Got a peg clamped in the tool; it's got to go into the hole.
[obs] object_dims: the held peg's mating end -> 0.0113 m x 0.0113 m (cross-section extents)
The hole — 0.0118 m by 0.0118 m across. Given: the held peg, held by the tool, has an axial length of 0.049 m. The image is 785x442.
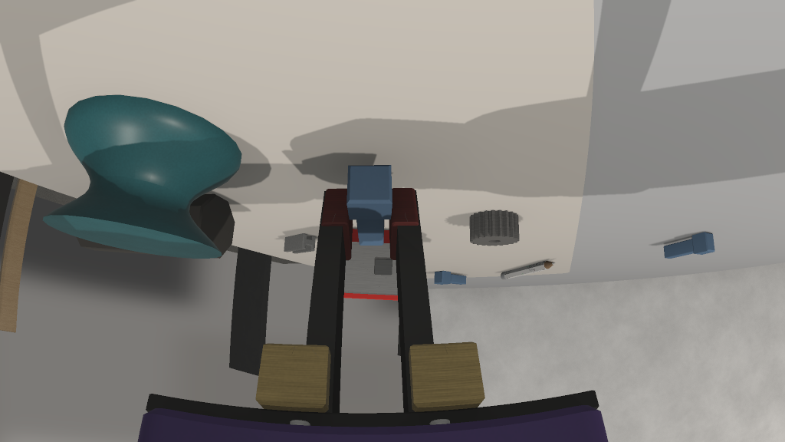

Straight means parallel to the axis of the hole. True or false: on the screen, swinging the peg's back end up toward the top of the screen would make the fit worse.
True
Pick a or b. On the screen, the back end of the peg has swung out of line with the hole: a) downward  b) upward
b
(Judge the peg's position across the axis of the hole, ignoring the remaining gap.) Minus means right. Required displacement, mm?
-4.8 mm
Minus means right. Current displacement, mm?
4.8 mm
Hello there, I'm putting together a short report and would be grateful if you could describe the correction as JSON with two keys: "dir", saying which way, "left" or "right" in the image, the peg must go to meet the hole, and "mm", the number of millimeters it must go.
{"dir": "right", "mm": 4.8}
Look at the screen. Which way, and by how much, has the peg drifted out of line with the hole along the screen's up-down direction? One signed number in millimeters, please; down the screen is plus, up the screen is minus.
-5.2 mm
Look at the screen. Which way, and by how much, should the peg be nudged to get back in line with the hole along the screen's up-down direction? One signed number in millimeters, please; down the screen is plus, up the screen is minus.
+5.2 mm
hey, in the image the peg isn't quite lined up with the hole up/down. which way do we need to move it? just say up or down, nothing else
down
